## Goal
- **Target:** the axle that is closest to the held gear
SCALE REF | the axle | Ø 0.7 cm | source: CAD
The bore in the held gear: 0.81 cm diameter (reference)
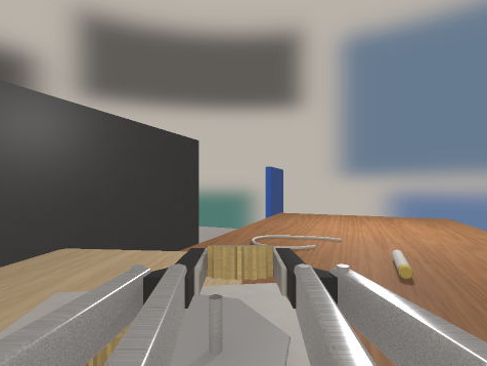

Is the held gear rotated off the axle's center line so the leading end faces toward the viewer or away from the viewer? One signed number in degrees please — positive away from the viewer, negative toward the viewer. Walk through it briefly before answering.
Leading end at [240, 275]
10 mm back along its center line: [240, 255]
If it were straight, that would be at [240, 255]
The difference has a component of 0.9 px away from the viewer
At about 0.49 px/mm, that's 0.9 / 0.49 = 1.8 mm
Its upper end leans asin(1.8 / 10) = 10° that way, so its leading end points toward the viewer
Final answer: -10

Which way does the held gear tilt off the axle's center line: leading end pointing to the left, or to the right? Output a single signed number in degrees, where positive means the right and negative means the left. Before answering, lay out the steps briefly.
Leading end at [240, 275]
10 mm back along its center line: [240, 255]
If it were straight, that would be at [240, 255]
The difference has a component of 0.1 px to the right
At about 1.92 px/mm, that's 0.1 / 1.92 = 0.1 mm
Its upper end leans asin(0.1 / 10) = 1° that way, so its leading end points to the left
Final answer: -1

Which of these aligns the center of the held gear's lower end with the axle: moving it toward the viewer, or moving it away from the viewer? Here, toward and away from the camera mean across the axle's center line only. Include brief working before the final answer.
Leading end at [240, 275], axle at [215, 296]
Gap along the axis ≈ 12.0 mm
Pushed straight on, it lands at [240, 298]
Its miss has a component of 2.1 px toward the viewer
Scale that way ≈ 0.78 px/mm
Offset = 2.1 / 0.78 = 2.7 mm
Final answer: Away
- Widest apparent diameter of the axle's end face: 13 px
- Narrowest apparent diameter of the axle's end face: 5 px
